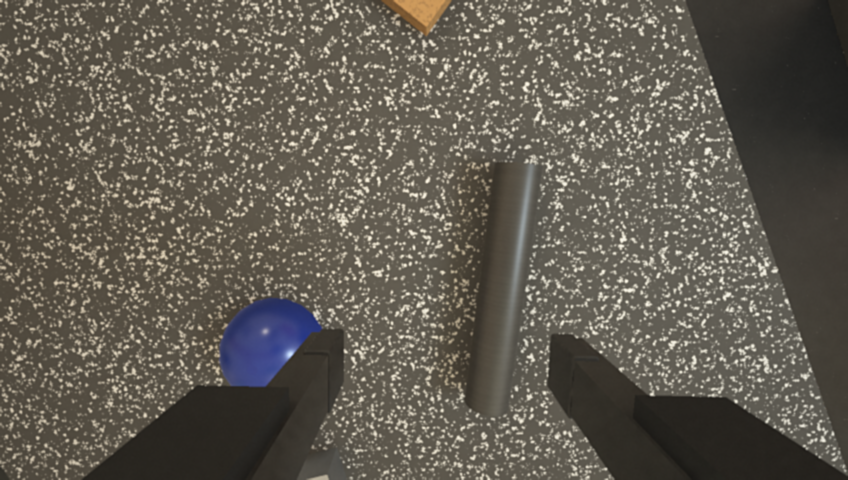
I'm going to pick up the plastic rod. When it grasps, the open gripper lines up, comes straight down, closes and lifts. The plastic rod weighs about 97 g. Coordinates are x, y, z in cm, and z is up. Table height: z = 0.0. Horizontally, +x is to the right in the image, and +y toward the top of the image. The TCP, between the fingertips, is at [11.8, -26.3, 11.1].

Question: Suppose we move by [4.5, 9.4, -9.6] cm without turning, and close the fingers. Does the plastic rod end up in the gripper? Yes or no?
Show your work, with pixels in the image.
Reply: Open fingertips: [448, 140] and [571, 143]
Their height above the table: 1.5 cm
Way in: clear.
Between the pads: nothing. They close 0.4 cm to the side of it.
Answer: No
